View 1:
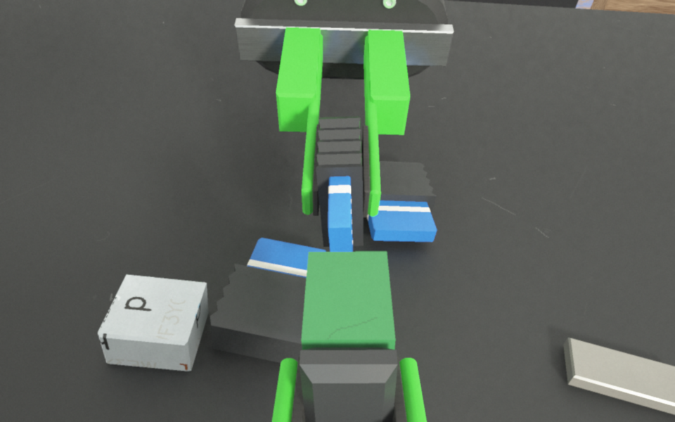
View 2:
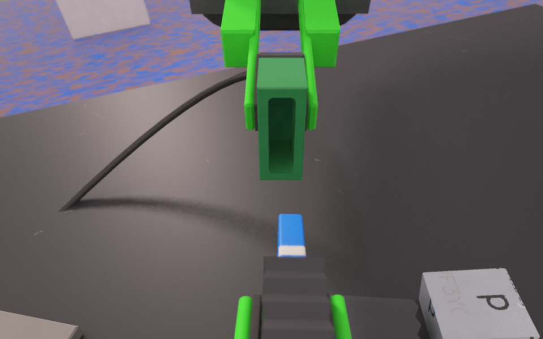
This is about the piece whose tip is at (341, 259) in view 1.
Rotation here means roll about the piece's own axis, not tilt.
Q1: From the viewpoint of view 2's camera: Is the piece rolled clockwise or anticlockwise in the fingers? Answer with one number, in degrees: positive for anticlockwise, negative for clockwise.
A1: -3.8
